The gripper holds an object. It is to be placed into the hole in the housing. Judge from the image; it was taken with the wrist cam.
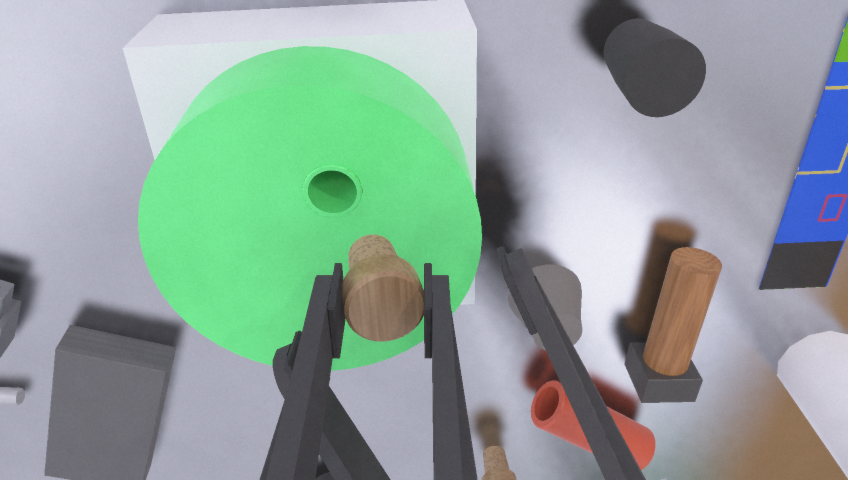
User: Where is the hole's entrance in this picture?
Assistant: (332, 192)
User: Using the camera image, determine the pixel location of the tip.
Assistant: (371, 255)
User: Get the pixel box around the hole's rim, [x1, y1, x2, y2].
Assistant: [307, 170, 356, 213]
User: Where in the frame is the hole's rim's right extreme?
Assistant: (356, 193)
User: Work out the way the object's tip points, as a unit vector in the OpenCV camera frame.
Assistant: [-0.20, -0.44, 0.87]
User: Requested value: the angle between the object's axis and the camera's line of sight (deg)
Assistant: 29°
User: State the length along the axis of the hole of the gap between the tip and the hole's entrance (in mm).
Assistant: 25.6 mm
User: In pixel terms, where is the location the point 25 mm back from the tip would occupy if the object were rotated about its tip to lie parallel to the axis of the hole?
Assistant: (370, 310)
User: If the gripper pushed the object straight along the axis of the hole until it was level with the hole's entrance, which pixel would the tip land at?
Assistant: (372, 209)
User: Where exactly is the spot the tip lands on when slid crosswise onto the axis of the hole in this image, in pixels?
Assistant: (327, 236)
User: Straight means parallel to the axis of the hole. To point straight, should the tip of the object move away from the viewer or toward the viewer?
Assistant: toward
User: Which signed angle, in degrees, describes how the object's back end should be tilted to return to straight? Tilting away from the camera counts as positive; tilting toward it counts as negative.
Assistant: +7°
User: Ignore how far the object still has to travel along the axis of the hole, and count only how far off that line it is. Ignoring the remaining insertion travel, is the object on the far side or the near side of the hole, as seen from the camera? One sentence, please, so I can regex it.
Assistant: It is on the far side.
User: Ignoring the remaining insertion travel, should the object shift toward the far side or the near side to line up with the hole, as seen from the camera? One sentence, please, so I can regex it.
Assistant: It should shift toward the near side.
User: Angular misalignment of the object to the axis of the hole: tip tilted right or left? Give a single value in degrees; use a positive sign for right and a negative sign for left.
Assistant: -7
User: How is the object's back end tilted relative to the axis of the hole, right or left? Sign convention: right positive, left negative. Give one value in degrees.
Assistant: 7
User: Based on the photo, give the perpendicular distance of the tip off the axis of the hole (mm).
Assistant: 13.9 mm
